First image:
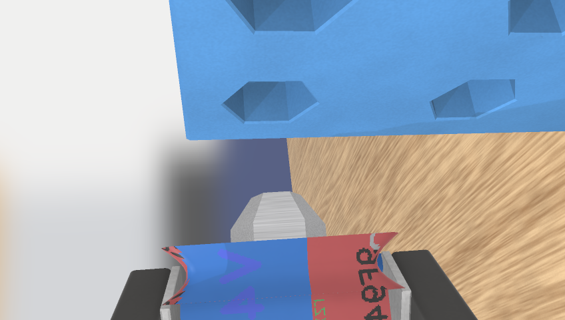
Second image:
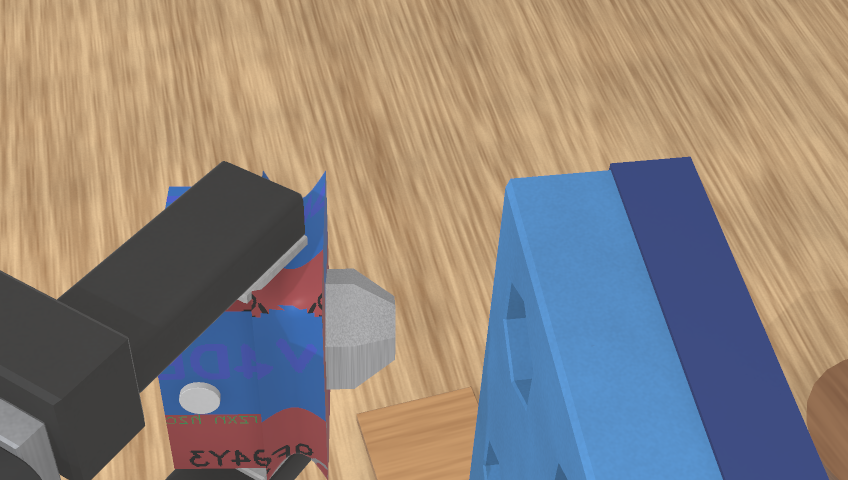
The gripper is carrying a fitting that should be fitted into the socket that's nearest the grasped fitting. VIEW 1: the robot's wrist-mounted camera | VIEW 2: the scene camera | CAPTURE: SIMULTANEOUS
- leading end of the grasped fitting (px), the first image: (276, 196)
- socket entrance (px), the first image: (271, 104)
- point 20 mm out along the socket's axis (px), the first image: (276, 168)
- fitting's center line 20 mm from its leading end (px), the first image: (280, 268)
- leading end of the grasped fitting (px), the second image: (394, 327)
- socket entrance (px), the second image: (517, 343)
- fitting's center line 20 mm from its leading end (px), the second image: (301, 328)
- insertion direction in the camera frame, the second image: [0.99, -0.09, 0.13]
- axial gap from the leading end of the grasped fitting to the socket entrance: 25 mm
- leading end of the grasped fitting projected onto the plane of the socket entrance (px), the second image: (509, 316)
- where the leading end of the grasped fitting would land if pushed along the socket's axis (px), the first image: (269, 116)

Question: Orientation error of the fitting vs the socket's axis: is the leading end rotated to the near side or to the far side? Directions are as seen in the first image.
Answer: near side

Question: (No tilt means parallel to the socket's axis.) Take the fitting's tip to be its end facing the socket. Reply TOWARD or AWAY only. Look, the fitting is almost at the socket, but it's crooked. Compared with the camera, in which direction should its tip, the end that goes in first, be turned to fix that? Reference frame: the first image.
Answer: AWAY

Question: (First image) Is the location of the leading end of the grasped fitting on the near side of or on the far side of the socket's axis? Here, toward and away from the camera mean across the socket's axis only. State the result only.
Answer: far side

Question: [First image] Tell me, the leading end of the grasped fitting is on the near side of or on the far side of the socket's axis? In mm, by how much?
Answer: 8 mm to the far side

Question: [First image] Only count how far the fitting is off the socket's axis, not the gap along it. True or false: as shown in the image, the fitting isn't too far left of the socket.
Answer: False

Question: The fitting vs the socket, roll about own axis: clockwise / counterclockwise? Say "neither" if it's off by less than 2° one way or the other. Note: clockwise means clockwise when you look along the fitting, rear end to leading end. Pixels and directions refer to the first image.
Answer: counterclockwise

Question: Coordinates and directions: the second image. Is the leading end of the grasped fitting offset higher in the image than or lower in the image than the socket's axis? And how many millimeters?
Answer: 6 mm higher

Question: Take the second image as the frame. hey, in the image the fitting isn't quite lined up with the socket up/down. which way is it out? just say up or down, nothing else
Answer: up

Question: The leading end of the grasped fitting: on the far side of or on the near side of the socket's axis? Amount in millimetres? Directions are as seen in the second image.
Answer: 5 mm to the far side
